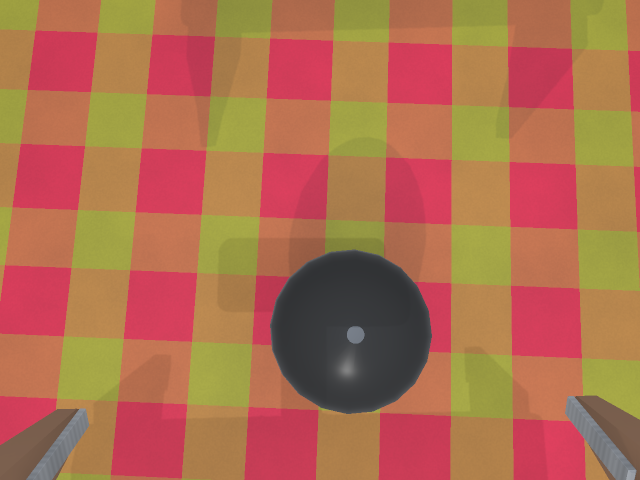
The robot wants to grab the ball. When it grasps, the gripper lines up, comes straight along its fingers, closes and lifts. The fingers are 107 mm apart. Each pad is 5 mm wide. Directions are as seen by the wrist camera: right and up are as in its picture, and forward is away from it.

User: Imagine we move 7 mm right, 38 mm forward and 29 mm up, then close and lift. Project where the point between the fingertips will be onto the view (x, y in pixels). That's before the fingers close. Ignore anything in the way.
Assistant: [346, 270]

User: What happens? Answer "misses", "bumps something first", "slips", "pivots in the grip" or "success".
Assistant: slips

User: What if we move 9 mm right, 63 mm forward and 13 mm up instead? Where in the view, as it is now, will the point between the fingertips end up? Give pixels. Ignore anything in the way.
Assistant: [350, 310]

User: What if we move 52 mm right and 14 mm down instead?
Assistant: [556, 471]
